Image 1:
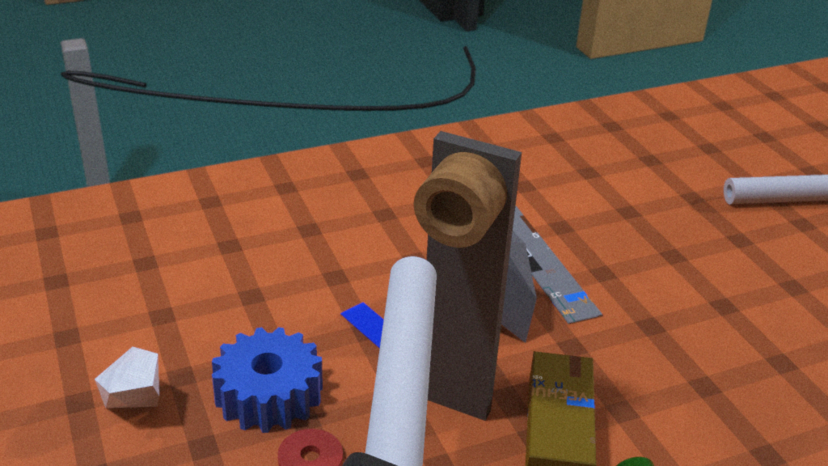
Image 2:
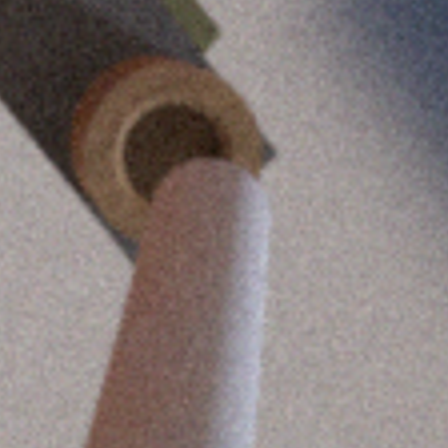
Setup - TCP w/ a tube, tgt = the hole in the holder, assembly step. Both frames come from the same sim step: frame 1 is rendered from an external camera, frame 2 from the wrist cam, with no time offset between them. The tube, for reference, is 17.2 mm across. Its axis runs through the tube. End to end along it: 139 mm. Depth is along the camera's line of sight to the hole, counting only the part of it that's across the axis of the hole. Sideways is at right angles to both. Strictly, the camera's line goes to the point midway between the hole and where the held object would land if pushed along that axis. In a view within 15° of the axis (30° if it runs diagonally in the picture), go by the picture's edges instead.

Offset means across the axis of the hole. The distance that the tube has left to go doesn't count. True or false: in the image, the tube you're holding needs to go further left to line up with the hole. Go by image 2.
False

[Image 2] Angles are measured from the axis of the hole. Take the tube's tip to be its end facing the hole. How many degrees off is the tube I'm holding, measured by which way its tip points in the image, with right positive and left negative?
15°

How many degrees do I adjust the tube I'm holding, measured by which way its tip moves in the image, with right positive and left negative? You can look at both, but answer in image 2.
-15°

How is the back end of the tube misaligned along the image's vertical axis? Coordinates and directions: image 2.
Tilted down

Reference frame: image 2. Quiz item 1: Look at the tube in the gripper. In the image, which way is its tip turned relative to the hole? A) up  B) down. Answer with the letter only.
A

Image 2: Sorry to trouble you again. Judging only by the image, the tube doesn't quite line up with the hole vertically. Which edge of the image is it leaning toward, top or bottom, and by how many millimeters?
Bottom, 2.6 mm
